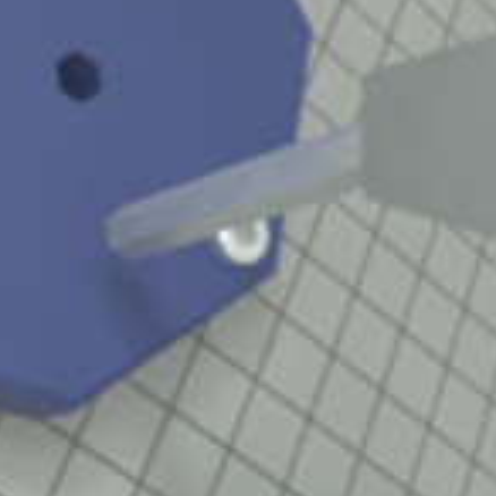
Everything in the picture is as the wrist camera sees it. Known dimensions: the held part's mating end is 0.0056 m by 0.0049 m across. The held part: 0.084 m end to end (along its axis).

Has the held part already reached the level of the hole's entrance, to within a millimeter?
no
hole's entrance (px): (79, 77)
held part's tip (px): (125, 234)
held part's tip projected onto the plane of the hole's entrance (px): (98, 243)
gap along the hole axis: 5.2 mm

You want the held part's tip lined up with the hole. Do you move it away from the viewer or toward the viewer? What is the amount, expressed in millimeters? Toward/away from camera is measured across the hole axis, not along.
away, 6.2 mm
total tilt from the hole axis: 0 degrees
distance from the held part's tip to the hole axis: 18.1 mm
